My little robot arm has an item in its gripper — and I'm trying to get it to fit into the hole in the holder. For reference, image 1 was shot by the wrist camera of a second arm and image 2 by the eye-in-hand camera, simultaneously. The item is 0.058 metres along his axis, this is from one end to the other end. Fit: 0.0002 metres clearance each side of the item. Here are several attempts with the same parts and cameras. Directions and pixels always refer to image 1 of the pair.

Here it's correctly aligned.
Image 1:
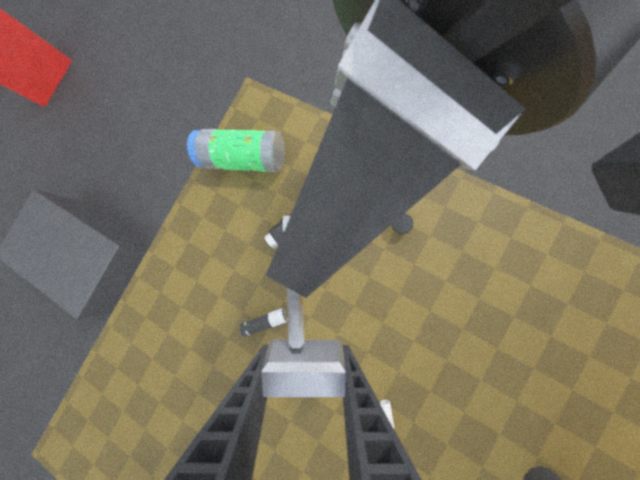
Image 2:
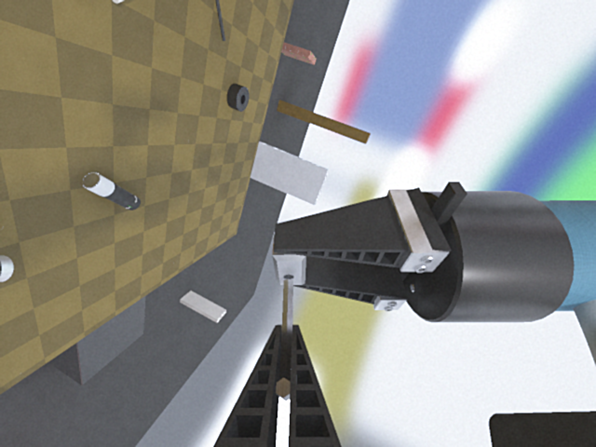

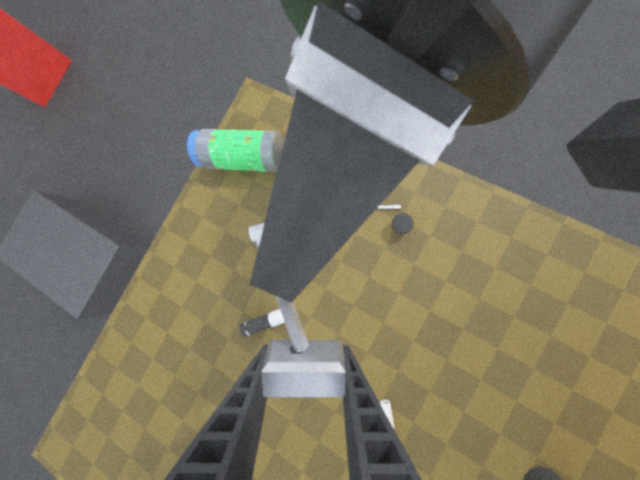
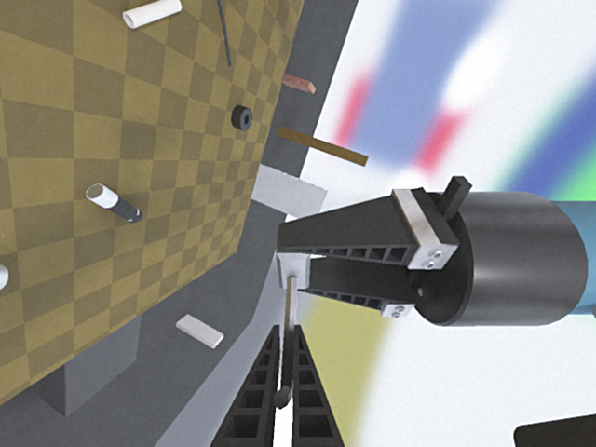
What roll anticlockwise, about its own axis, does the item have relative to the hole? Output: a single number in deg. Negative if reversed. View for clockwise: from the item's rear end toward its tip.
3
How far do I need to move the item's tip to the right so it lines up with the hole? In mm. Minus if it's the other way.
-2.4
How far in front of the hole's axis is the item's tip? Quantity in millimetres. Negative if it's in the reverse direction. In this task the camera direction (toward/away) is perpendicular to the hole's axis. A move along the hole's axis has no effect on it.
0.5
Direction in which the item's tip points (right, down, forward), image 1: [0.28, 0.93, 0.26]
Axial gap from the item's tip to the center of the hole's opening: 0.9 mm

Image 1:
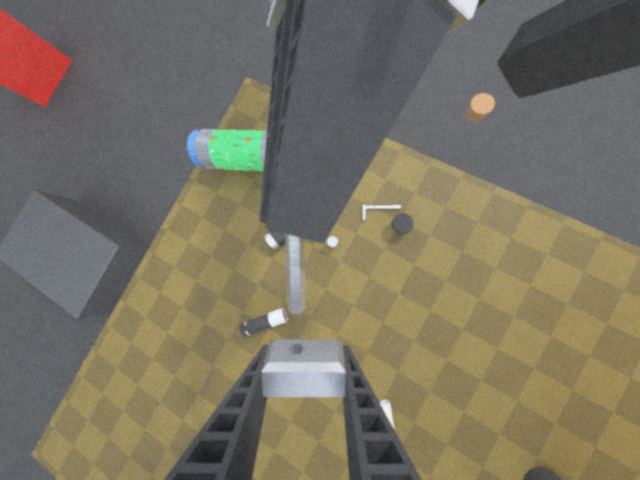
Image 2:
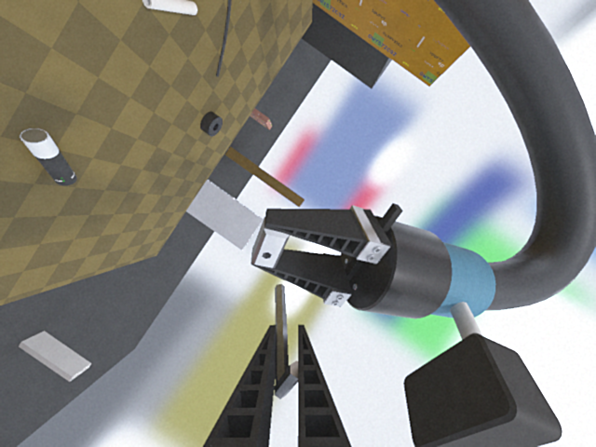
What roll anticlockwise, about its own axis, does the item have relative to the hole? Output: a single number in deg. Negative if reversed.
1
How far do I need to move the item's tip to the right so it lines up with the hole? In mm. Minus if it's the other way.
-0.5
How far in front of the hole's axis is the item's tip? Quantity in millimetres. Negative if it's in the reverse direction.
8.7
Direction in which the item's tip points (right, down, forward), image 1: [-0.01, 0.95, 0.31]
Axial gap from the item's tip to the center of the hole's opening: 25.9 mm

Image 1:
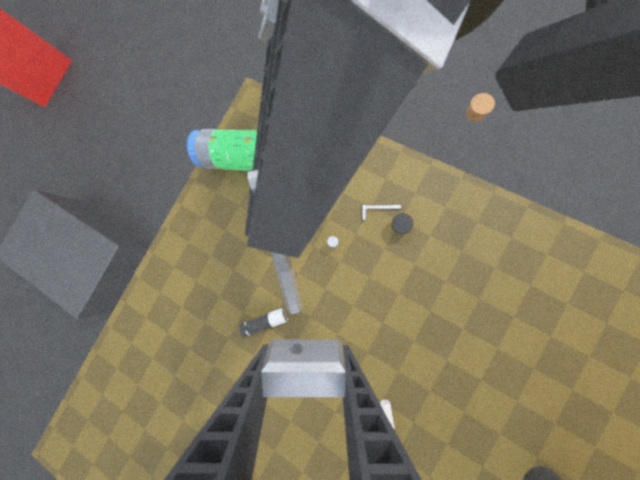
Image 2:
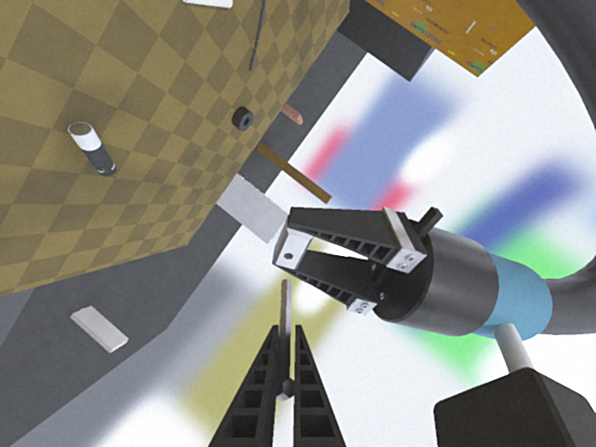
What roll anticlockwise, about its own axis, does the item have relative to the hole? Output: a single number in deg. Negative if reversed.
8
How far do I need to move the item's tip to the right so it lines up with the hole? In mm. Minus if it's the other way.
0.1
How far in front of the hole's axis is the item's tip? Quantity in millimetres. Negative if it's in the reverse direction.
0.0
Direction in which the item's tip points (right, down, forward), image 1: [0.17, 0.90, 0.40]
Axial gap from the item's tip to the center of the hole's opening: 20.3 mm

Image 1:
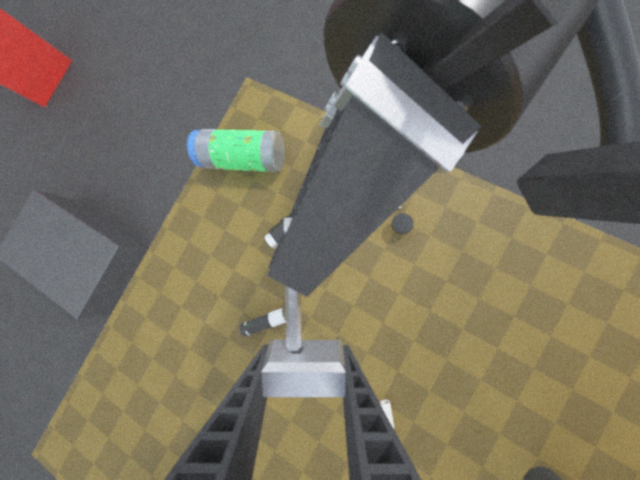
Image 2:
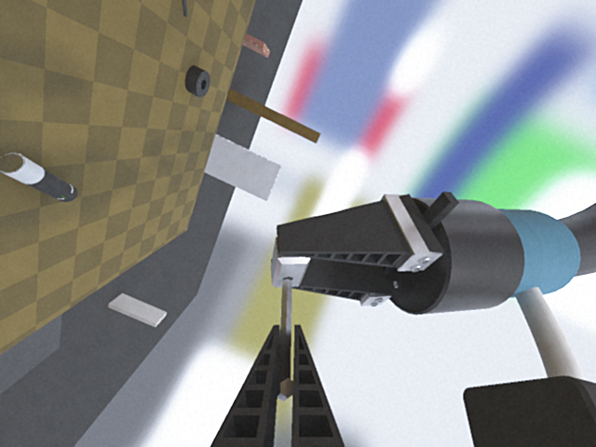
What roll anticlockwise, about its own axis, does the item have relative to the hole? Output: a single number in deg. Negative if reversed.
2
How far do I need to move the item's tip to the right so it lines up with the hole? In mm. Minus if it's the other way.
1.3
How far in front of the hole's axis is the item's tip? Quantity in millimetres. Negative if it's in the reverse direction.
-0.5
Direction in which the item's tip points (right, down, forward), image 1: [-0.01, 0.98, 0.19]
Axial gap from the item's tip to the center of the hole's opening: 0.5 mm

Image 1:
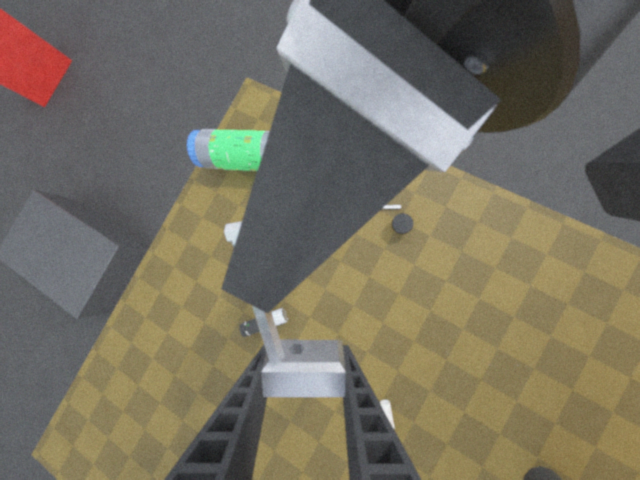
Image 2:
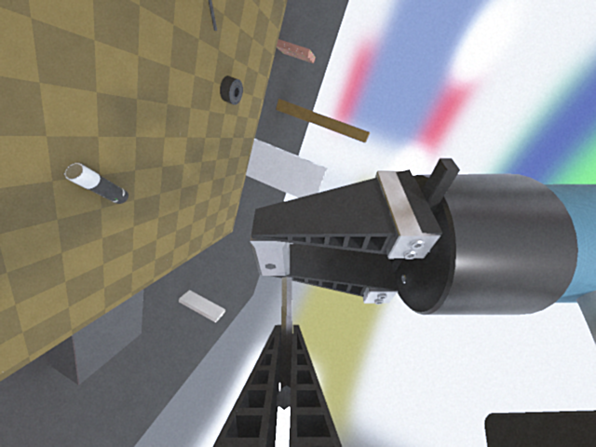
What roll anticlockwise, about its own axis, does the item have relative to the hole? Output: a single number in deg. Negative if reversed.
0
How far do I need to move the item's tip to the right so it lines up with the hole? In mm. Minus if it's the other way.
8.4
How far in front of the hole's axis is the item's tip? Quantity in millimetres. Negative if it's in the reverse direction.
8.0
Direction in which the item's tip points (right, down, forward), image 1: [0.18, 0.93, 0.32]
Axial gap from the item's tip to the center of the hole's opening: 3.6 mm
